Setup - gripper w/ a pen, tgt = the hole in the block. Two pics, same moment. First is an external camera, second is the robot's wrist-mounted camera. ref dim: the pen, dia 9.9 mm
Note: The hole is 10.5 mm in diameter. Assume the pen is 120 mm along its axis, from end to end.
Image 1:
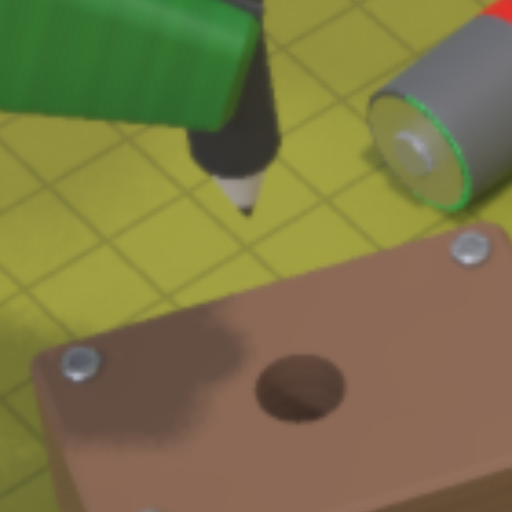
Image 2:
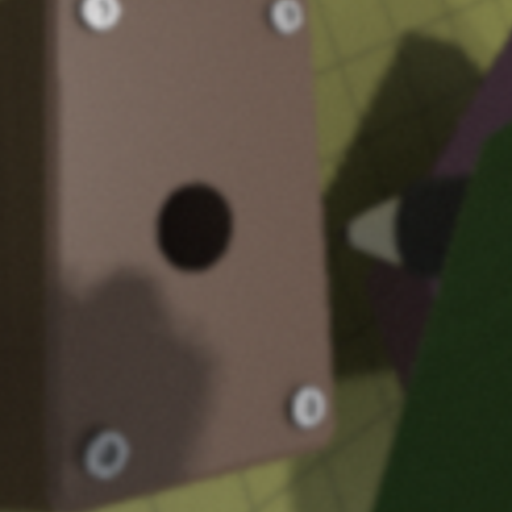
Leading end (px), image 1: (247, 213)
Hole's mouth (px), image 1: (300, 388)
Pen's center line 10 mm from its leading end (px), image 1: (237, 158)
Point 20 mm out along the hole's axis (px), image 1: (287, 273)
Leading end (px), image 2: (338, 234)
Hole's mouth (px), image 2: (195, 227)
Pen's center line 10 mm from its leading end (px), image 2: (408, 229)
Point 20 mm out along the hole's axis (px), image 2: (296, 209)
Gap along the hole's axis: 29 mm
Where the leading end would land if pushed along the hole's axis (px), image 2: (184, 256)
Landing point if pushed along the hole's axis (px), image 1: (269, 386)
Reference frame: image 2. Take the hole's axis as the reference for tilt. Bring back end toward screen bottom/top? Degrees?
Toward screen top, 3°
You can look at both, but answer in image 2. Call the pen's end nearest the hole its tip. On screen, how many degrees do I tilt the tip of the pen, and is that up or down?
3°, down
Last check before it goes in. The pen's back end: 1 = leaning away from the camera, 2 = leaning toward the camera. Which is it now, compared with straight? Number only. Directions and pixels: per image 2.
1
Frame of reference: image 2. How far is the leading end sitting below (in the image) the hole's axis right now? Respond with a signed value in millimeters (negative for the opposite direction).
3
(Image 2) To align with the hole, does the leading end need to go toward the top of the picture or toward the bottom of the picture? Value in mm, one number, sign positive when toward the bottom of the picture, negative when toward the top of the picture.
-3
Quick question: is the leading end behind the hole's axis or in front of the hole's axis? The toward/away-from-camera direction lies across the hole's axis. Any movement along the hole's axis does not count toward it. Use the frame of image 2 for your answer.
In front
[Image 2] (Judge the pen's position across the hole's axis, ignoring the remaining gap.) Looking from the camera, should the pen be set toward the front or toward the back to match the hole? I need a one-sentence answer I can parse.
It should be set toward the back.
